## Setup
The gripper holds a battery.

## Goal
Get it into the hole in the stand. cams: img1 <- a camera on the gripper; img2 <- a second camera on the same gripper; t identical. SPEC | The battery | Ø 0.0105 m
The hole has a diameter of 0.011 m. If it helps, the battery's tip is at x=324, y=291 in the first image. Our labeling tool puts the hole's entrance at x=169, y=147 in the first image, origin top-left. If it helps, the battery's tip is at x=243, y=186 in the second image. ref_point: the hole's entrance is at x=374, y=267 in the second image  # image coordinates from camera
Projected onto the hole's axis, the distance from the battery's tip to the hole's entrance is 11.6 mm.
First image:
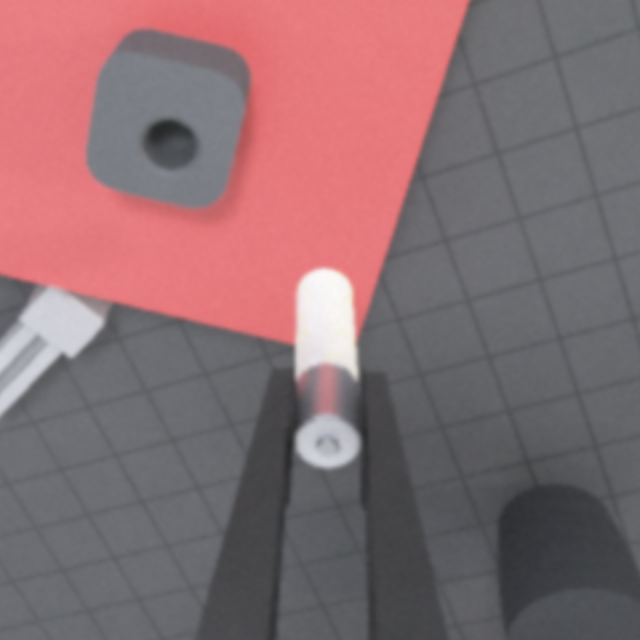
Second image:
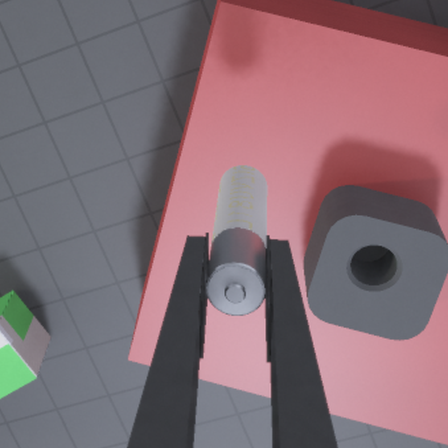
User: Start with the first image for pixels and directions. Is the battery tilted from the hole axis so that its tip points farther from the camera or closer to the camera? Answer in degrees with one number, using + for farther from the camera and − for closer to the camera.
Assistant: -0.4

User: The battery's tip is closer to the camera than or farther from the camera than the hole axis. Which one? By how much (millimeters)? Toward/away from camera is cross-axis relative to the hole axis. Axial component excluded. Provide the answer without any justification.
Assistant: Farther, 19.0 mm

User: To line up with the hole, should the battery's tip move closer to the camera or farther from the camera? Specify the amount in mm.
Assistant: Closer, 19.0 mm

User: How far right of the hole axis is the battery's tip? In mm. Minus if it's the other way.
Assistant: 35.6

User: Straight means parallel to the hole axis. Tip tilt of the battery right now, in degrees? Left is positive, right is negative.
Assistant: +1.7°

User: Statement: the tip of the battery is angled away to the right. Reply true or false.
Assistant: false
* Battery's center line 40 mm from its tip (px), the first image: x=327, y=426
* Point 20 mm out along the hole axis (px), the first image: x=151, y=190
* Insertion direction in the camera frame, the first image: [0.12, -0.43, 0.90]
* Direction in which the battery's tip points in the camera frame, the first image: [0.09, -0.44, 0.89]
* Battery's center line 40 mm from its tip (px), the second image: x=236, y=278
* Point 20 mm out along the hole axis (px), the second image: x=387, y=315
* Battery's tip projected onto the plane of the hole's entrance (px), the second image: x=243, y=165
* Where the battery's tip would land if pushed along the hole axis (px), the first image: x=325, y=262

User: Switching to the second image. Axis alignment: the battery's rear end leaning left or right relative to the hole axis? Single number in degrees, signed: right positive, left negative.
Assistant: -1.4

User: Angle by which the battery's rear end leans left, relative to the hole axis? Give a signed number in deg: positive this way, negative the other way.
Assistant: 1.4
